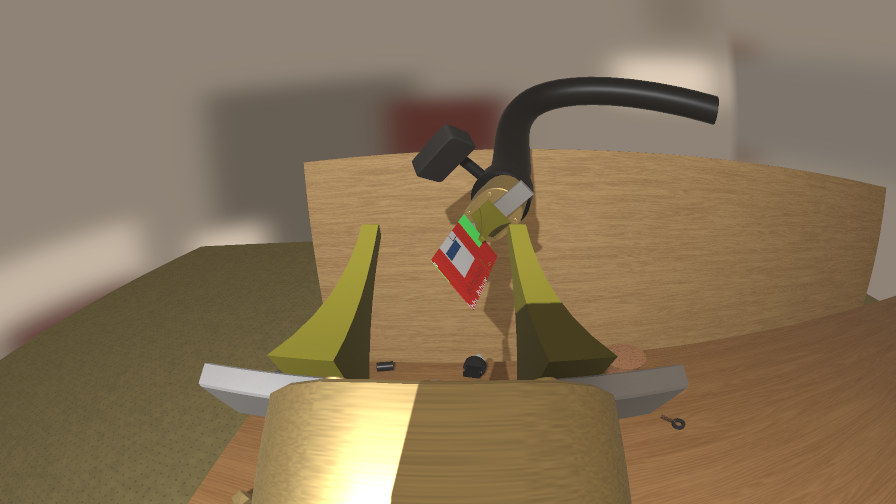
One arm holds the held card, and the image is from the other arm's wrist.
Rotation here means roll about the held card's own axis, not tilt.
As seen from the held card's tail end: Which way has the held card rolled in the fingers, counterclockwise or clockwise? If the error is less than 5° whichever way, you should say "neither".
Counterclockwise
